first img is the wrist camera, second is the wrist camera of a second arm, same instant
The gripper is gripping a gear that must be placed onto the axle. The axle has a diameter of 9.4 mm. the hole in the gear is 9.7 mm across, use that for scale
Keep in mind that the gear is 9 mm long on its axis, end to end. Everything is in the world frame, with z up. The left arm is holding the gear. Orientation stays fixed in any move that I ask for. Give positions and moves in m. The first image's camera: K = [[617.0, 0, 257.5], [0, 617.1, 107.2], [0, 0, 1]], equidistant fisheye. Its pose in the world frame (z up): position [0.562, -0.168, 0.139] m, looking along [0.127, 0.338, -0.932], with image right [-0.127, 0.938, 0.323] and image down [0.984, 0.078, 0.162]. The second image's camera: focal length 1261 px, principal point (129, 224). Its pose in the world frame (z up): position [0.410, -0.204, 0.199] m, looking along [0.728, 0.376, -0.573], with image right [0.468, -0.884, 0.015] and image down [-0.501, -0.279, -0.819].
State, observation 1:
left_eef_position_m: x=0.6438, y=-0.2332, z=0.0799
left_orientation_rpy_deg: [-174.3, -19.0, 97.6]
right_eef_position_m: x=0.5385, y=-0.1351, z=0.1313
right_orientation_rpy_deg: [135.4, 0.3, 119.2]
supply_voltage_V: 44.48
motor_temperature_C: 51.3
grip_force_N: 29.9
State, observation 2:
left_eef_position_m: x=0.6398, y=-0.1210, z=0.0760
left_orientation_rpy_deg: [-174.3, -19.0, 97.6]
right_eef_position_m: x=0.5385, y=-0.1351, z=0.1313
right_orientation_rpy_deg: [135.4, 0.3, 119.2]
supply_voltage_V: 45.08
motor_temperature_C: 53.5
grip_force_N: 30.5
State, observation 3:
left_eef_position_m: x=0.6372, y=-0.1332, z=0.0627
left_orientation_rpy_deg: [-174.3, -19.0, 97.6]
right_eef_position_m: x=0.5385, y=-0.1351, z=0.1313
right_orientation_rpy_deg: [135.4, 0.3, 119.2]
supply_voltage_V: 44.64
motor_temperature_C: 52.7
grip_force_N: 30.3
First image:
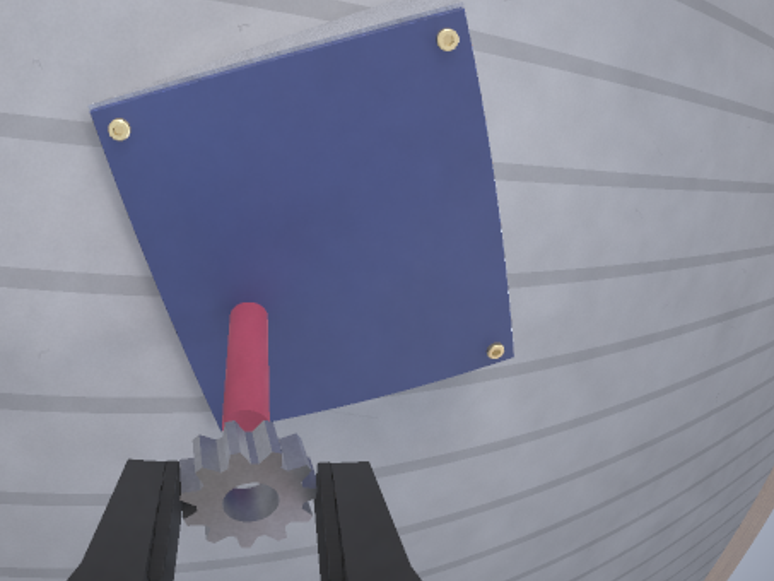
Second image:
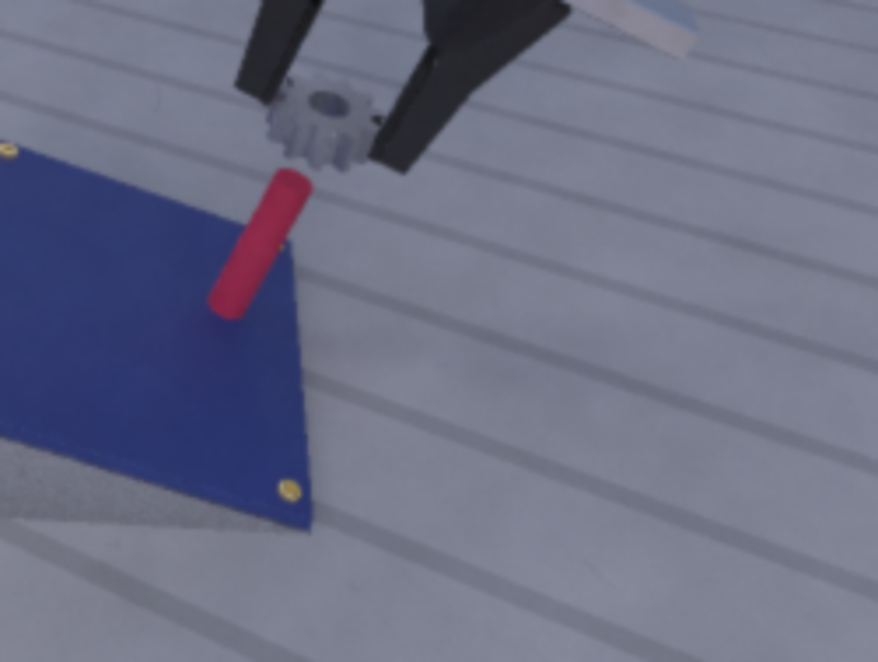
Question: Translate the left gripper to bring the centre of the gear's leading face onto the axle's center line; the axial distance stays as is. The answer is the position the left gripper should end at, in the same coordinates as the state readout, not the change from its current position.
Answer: x=0.6381, y=-0.1331, z=0.0626
